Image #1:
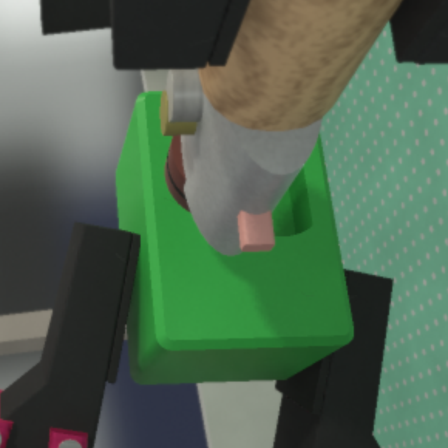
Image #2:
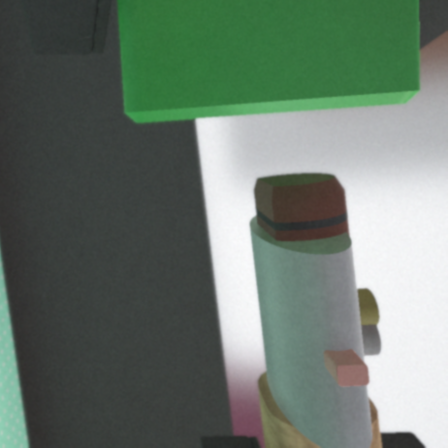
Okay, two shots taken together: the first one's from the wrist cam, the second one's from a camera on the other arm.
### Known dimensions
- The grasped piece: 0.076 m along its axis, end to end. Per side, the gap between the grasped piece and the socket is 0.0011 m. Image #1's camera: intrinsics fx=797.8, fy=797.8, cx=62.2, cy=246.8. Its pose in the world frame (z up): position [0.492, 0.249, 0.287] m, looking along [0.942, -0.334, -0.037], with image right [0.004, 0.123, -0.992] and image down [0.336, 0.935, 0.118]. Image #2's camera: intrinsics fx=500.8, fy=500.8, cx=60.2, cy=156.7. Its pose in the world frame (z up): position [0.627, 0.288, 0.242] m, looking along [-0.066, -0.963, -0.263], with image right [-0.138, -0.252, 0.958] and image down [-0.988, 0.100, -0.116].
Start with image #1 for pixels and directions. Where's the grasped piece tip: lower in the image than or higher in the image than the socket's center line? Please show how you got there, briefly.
Tip at (212, 179), socket at (276, 189)
Gap along the axis ≈ 11.9 mm
Pushed straight in, it lands at (196, 207)
Its miss has a component of 20.3 px toward the bottom of the picture
Scale that way ≈ 5.12 px/mm
Offset = 20.3 / 5.12 = 4.0 mm
=> Lower

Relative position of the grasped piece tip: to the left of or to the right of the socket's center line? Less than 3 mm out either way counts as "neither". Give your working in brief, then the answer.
Tip at (212, 179), socket at (276, 189)
Gap along the axis ≈ 11.9 mm
Pushed straight in, it lands at (196, 207)
Its miss has a component of 81.4 px to the left
Scale that way ≈ 5.49 px/mm
Offset = 81.4 / 5.49 = 14.8 mm
=> Left

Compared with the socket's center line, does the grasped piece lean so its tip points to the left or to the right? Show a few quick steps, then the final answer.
Tip at (212, 179)
30 mm back along its center line: (252, 84)
If it were straight, that would be at (266, 80)
The difference has a component of 14.4 px to the left
At about 7.64 px/mm, that's 14.4 / 7.64 = 1.9 mm
Its back end leans asin(1.9 / 30) = 4° that way, so its tip points to the right
=> Right
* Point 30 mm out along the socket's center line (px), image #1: (339, 104)
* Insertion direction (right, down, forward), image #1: [-0.06, 0.34, 0.94]
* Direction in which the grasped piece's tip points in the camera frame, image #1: [0.00, 0.32, 0.95]
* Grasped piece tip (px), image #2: (288, 179)
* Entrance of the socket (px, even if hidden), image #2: (192, 114)
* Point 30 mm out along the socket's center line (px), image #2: (200, 278)
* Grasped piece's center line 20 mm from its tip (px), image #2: (301, 294)
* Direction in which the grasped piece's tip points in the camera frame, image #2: [-0.14, -0.99, -0.05]
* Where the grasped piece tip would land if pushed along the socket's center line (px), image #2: (286, 108)
